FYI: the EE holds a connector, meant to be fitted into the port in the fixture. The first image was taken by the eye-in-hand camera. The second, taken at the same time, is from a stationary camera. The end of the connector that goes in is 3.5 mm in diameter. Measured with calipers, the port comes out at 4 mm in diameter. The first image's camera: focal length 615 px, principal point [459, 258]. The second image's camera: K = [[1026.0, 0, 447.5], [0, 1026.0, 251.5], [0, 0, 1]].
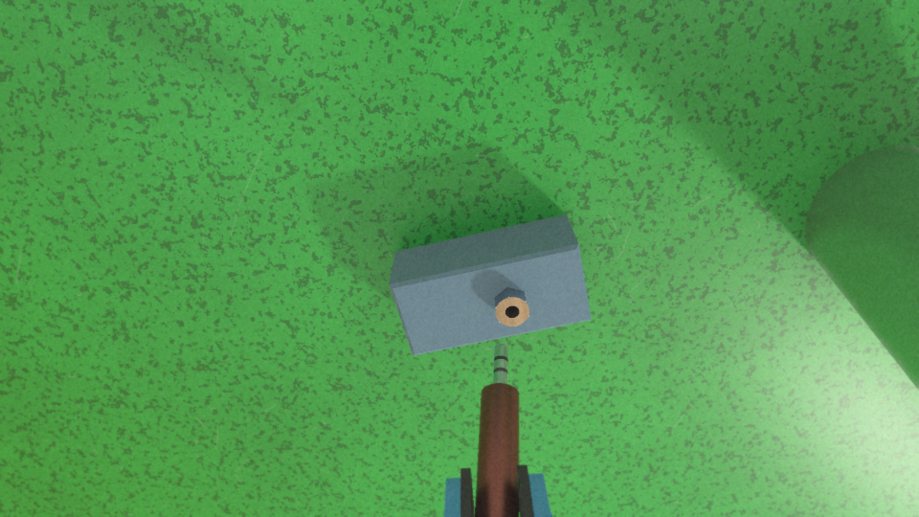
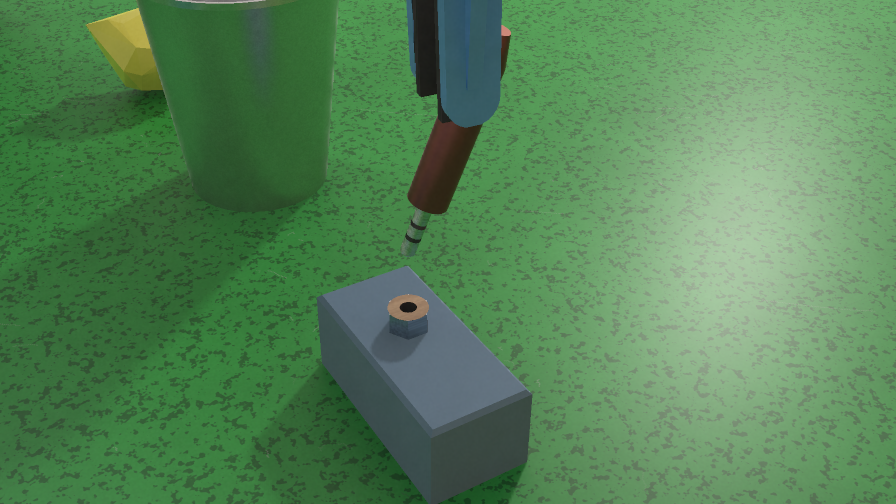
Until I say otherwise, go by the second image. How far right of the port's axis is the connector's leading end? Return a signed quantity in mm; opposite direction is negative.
0
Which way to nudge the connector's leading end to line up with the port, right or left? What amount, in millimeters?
0 mm
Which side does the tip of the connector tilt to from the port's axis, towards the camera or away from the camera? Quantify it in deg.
0.9° towards
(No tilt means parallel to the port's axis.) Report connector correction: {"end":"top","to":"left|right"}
{"end":"top","to":"left"}
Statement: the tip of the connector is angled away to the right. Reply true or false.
false
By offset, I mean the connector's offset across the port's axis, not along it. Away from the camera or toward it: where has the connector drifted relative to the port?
Toward it
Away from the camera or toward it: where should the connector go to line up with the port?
Away from it
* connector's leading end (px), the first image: [501, 346]
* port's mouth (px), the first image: [512, 311]
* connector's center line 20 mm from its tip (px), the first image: [499, 416]
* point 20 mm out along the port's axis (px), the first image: [518, 353]
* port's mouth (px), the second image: [408, 307]
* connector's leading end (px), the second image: [406, 253]
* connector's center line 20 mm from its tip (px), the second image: [436, 177]
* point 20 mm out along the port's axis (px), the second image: [407, 236]
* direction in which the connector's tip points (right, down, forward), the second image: [-0.33, 0.78, 0.52]
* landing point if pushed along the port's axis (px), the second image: [407, 319]
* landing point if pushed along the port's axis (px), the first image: [497, 307]
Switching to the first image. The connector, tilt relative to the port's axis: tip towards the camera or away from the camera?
towards
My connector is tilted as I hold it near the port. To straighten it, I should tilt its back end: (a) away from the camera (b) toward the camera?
b
